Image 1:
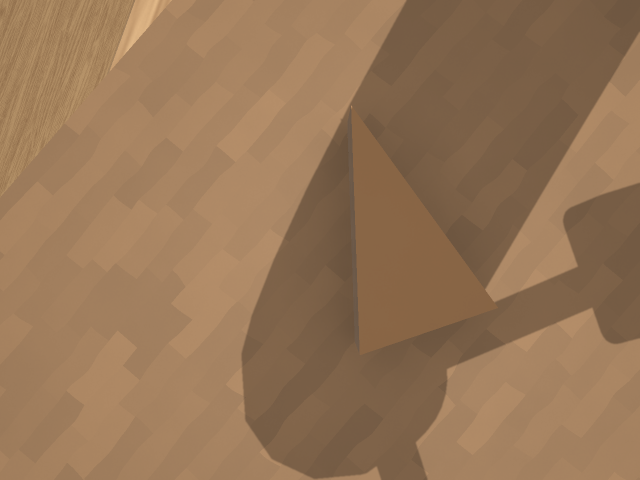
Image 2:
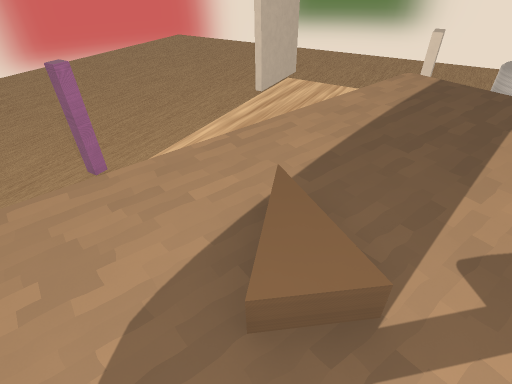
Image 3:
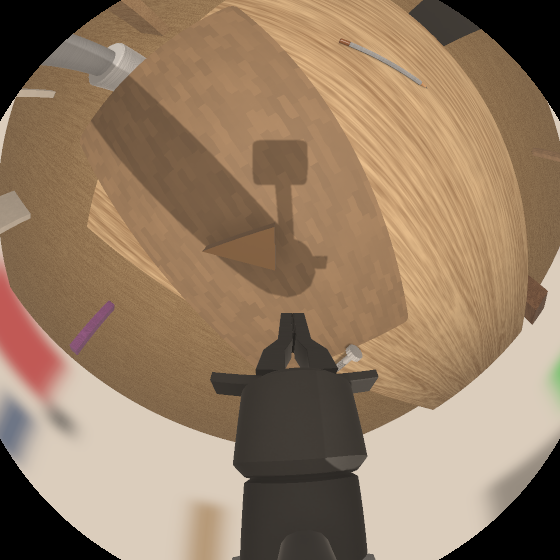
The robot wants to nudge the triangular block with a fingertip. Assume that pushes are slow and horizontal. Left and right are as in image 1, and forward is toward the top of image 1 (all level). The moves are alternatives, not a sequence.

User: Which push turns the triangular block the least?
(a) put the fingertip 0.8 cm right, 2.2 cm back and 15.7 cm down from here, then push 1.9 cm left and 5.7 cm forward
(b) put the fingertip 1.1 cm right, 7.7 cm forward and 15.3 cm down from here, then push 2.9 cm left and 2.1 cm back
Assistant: (a)

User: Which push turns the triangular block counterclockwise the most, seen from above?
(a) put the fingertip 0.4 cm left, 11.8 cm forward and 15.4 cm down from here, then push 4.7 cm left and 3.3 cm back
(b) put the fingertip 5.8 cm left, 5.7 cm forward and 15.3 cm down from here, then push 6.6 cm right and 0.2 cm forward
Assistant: (a)

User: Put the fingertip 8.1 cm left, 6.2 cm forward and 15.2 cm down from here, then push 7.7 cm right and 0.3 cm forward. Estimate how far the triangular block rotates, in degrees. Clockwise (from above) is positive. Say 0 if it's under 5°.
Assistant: 45

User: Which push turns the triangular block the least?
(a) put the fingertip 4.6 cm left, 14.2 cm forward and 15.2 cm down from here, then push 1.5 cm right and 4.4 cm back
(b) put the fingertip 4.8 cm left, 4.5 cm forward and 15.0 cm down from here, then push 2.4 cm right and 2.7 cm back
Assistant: (a)

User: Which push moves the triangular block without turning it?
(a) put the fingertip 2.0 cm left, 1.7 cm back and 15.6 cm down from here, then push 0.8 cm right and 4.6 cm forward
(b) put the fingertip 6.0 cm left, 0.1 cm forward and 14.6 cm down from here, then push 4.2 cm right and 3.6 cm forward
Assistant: (a)
